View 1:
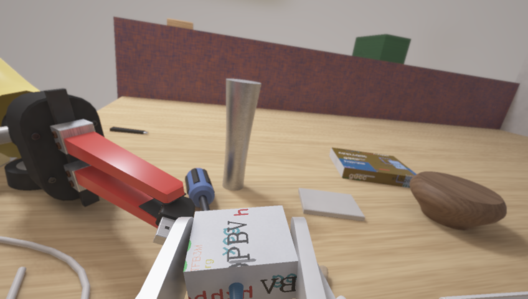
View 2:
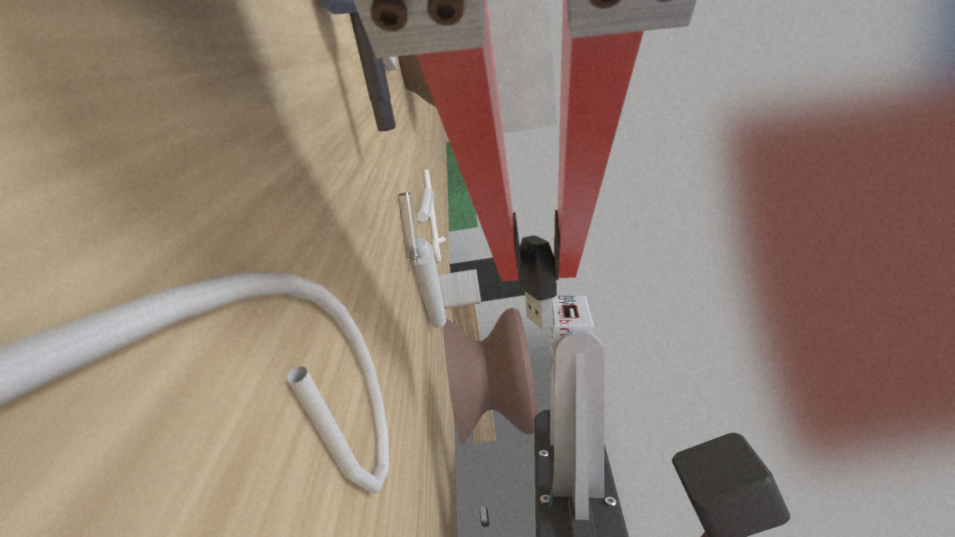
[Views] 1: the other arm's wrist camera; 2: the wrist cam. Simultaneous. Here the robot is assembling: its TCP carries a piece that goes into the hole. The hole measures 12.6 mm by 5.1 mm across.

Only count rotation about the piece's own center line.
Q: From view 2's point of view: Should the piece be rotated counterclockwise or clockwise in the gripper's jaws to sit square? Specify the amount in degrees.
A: clockwise, 28°
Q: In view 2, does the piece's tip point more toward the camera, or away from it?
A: away
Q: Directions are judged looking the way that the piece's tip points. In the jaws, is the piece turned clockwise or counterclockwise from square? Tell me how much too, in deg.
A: counterclockwise, 28°
